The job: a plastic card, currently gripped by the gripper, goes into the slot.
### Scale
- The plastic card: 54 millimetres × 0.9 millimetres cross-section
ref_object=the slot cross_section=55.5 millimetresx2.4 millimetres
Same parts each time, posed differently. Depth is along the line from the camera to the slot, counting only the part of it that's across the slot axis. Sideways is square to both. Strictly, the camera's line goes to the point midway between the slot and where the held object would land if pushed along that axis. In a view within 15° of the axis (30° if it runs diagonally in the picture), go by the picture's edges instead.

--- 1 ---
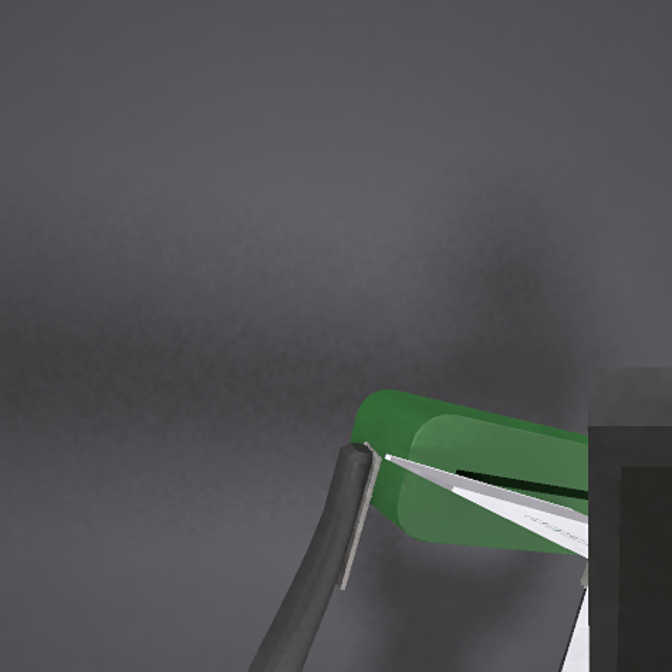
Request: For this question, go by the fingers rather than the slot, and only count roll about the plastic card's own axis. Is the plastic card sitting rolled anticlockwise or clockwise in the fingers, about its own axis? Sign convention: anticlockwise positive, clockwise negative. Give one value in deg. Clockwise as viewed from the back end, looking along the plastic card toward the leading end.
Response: -27.7

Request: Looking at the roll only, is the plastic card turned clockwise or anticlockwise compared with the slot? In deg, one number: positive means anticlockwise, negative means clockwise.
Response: -7.4
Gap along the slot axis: 3.9 mm

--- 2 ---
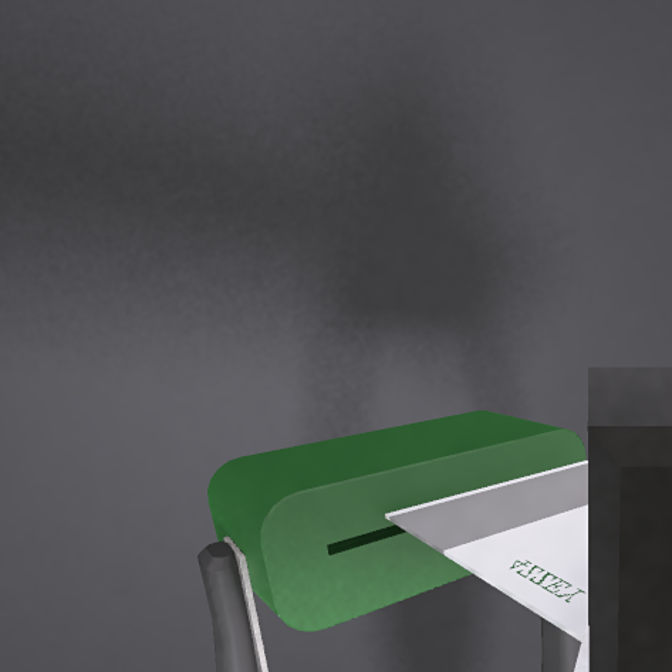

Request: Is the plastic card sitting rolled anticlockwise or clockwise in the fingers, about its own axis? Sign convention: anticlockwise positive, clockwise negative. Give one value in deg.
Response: +0.1

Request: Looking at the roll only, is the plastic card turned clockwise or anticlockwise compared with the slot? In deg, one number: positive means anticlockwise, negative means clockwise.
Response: 0.0
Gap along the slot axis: 2.4 mm
